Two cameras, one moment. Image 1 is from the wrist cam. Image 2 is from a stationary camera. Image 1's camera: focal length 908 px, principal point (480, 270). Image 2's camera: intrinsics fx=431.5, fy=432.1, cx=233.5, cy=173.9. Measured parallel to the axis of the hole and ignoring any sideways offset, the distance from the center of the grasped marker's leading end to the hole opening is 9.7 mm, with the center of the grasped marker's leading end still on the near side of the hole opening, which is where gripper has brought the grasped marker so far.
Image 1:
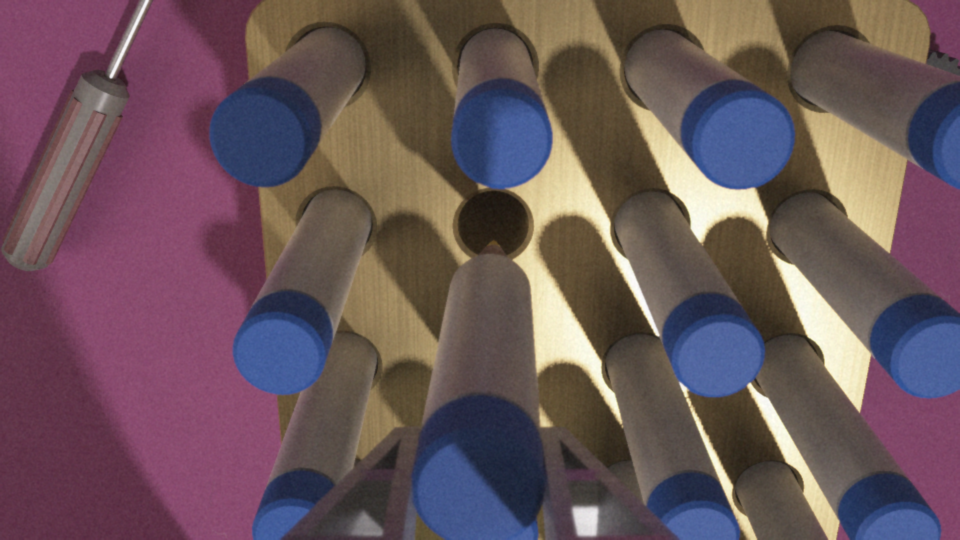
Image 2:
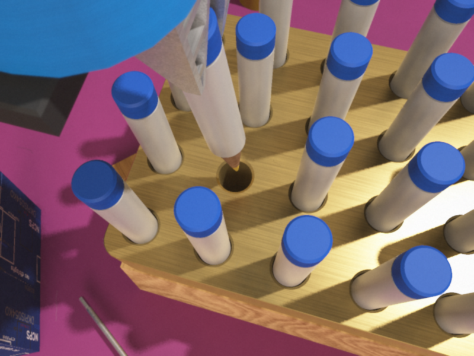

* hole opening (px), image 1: (493, 226)
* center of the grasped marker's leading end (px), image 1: (493, 243)
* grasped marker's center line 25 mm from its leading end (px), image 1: (491, 275)
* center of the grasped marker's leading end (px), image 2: (236, 169)
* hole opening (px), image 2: (235, 175)
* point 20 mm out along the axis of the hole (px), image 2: (233, 161)
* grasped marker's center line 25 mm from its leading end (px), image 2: (230, 150)
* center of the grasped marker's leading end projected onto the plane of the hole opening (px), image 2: (237, 176)
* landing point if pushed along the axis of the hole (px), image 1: (493, 230)

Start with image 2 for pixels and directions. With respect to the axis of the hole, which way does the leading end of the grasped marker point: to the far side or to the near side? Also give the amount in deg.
0°

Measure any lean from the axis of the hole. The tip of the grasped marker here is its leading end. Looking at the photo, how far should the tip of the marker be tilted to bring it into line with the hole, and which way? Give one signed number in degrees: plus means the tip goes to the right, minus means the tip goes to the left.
-5°

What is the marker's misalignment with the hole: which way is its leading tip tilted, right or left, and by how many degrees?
Right, 5 degrees
